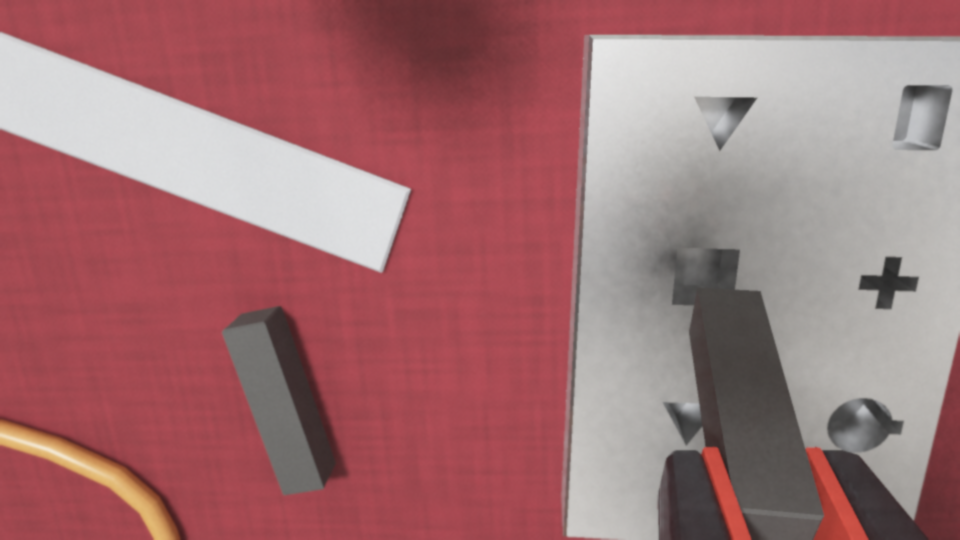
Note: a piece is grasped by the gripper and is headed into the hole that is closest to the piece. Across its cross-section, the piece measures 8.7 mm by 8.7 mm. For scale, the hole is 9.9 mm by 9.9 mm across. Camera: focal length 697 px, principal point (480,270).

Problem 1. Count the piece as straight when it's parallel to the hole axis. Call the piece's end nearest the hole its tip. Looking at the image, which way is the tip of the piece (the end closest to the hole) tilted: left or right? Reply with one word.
right
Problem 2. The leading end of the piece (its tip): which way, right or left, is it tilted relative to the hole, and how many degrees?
Right, 3.3°
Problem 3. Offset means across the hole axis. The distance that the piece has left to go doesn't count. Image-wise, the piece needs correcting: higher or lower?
Higher
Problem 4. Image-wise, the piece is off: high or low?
Low
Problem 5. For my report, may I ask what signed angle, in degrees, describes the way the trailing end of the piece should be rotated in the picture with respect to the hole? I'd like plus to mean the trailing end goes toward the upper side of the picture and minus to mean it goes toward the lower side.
+19.2°
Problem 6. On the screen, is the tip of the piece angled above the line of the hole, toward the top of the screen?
Yes
